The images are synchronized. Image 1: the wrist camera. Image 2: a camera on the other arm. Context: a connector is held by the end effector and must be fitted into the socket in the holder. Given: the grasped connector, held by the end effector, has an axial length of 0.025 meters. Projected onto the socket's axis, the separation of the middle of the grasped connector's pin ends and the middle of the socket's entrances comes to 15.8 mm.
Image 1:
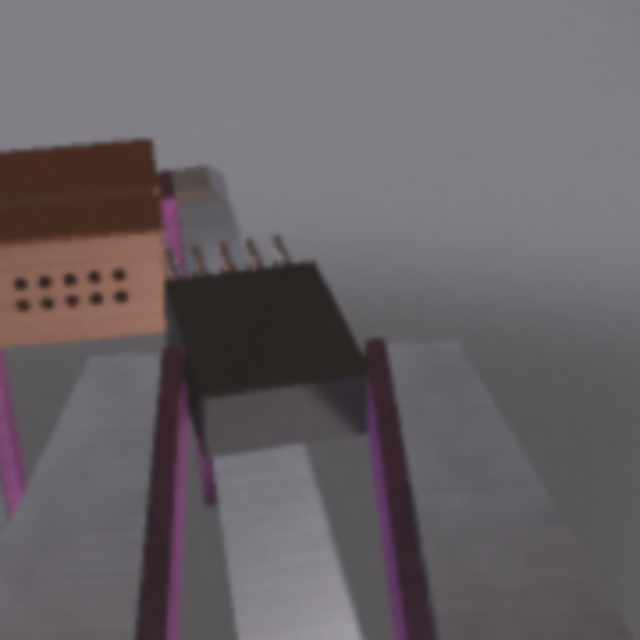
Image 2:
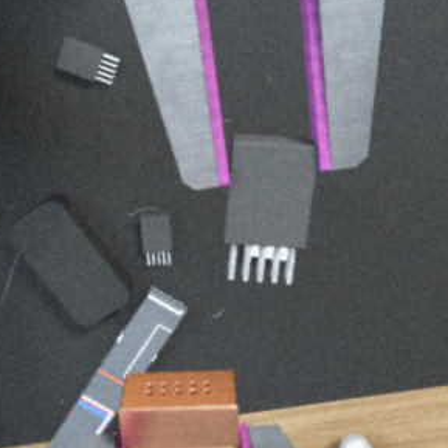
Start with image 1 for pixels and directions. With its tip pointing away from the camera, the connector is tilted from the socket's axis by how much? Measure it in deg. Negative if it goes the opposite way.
-1
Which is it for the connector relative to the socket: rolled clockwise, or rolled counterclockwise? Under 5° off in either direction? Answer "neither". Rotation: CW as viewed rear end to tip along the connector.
neither
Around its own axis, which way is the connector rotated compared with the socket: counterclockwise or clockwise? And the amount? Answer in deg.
1° clockwise
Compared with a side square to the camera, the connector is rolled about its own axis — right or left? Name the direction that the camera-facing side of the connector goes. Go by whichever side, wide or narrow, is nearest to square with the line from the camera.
Right
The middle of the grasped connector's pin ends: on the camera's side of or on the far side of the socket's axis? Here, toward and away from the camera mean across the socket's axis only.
Camera's side
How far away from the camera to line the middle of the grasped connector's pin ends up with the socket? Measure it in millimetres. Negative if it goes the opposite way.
11
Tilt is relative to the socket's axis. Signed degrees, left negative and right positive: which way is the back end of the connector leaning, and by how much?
+7°
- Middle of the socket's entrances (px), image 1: [70, 290]
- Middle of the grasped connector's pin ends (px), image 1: [223, 258]
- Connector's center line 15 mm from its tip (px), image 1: [259, 347]
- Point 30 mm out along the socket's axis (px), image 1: [71, 467]
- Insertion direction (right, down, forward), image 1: [-0.10, -0.36, 0.93]
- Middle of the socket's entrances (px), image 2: [178, 388]
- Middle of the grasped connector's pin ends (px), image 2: [259, 277]
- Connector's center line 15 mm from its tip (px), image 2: [268, 197]
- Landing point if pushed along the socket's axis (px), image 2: [260, 355]
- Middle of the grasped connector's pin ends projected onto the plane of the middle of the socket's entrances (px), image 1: [209, 182]
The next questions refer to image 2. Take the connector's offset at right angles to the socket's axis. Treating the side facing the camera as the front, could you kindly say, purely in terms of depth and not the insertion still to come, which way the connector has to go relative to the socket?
Toward the front
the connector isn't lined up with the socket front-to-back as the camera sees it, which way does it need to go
forward, toward the camera
